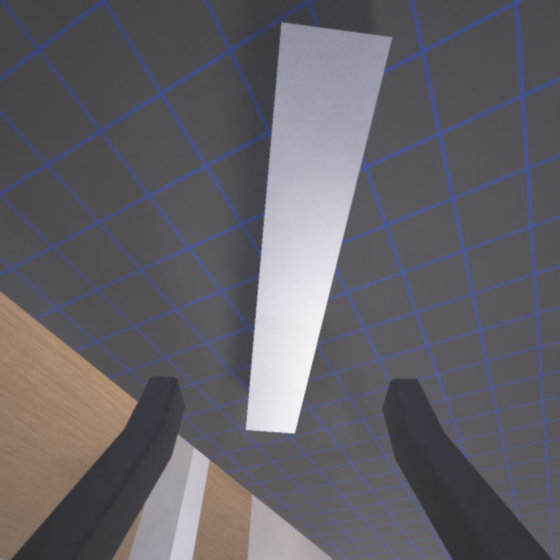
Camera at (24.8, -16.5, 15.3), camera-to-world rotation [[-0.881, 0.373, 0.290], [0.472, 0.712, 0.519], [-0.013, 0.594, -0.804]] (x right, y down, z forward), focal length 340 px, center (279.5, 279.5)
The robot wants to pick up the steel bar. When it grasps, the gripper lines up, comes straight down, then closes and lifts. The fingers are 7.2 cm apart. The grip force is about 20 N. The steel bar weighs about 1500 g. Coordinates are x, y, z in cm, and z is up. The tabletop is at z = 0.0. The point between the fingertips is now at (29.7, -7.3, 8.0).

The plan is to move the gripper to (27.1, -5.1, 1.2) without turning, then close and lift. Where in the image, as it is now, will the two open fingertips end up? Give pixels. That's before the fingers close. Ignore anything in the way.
(277, 291) and (414, 292)

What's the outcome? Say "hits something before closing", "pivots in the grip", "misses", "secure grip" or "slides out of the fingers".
hits something before closing

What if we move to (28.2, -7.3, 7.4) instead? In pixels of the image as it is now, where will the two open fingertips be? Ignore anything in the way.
(218, 366) and (420, 367)

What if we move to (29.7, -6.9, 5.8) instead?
(200, 353) and (376, 354)

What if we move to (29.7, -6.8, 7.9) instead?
(190, 398) and (389, 399)

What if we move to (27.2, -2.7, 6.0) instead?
(300, 394) and (460, 395)
